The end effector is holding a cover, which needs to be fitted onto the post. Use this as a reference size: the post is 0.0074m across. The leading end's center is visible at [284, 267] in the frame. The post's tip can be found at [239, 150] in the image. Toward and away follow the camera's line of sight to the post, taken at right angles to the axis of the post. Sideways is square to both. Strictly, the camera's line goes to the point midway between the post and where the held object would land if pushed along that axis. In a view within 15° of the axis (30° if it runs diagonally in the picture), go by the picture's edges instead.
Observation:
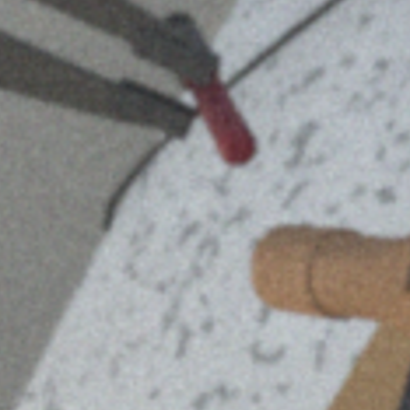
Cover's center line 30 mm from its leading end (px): [393, 280]
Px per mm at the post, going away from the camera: 5.1
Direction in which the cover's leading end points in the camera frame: [-0.69, -0.02, 0.72]
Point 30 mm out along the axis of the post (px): [271, 208]
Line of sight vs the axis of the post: 21 degrees
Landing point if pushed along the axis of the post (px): [275, 249]
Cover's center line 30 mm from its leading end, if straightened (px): [323, 342]
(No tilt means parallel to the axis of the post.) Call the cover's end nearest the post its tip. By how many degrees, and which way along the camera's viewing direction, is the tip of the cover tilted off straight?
4° away from the camera
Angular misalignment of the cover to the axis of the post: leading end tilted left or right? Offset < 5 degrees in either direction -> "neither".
Left
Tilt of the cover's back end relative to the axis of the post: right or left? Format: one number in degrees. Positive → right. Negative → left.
+30
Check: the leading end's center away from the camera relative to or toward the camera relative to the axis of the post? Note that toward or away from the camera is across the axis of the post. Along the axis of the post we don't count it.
Away
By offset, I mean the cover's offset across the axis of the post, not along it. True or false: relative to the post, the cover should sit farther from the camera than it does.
False
